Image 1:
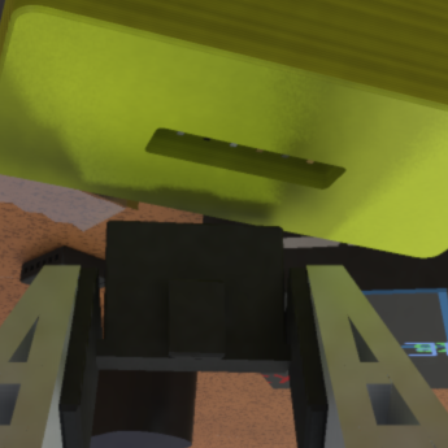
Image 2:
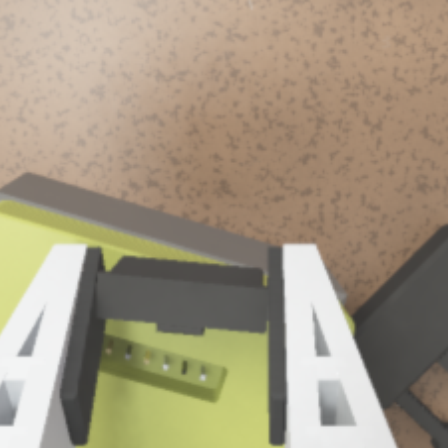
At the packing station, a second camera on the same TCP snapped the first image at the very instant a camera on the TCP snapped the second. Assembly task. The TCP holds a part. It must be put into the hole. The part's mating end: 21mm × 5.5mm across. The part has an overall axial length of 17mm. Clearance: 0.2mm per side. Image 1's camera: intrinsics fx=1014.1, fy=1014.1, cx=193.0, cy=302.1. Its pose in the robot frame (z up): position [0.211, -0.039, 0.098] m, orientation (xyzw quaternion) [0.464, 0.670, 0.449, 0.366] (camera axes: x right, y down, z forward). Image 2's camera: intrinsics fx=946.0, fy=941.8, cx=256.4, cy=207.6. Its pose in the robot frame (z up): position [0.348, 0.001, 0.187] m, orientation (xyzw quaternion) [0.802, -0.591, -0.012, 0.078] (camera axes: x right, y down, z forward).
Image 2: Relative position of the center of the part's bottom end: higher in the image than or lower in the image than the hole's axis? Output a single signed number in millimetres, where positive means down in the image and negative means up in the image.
-14.2
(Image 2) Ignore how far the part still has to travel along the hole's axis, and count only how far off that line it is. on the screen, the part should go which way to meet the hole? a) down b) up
a
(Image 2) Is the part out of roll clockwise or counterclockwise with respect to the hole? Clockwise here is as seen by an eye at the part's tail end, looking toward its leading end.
counterclockwise
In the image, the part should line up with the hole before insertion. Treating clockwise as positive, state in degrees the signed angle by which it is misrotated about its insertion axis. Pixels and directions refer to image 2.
-12°
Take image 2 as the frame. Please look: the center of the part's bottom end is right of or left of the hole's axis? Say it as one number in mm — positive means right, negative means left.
+5.5
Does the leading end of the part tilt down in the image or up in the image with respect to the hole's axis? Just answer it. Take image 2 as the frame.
down
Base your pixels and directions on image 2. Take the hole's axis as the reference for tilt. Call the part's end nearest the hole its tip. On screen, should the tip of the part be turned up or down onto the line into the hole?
up
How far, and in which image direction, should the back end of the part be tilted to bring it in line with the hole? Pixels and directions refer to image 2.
4° to the right
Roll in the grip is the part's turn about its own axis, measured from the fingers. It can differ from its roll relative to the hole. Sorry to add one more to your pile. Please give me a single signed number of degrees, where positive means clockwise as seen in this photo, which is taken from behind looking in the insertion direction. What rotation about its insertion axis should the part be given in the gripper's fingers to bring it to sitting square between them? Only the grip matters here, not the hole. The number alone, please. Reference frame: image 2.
-6
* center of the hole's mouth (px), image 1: (245, 160)
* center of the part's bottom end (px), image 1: (193, 230)
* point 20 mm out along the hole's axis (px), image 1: (234, 336)
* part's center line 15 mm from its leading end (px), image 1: (193, 351)
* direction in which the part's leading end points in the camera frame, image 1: [0.00, -0.95, 0.30]
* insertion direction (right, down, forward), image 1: [0.07, -0.94, 0.33]
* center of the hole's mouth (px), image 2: (155, 367)
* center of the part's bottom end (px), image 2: (191, 279)
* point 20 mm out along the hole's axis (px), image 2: (150, 414)
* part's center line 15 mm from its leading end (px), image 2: (183, 300)
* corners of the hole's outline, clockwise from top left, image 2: (92, 330), (229, 368), (217, 404), (81, 366)
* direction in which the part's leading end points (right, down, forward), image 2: [0.00, -0.11, 0.99]
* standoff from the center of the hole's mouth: 2.6 mm
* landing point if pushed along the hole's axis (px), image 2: (191, 275)
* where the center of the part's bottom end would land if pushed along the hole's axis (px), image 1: (195, 211)
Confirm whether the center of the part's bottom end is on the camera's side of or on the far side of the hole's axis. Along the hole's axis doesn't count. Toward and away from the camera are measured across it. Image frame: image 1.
far side
